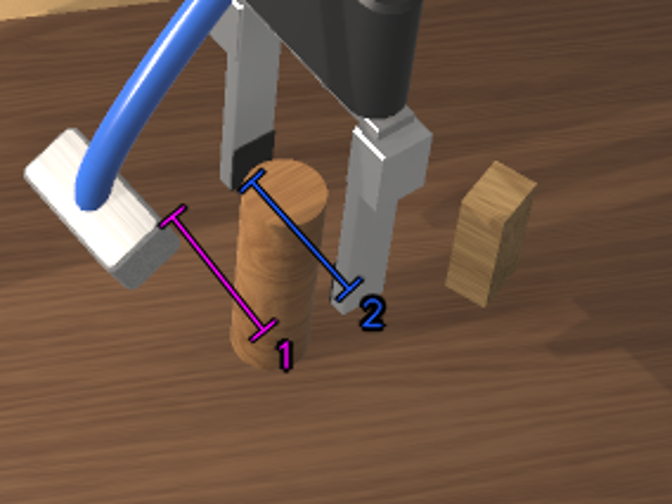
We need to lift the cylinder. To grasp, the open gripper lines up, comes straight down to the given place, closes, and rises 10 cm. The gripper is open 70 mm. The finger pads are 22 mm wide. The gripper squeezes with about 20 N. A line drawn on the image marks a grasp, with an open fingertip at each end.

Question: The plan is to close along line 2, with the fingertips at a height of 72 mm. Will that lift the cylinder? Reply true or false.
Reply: true
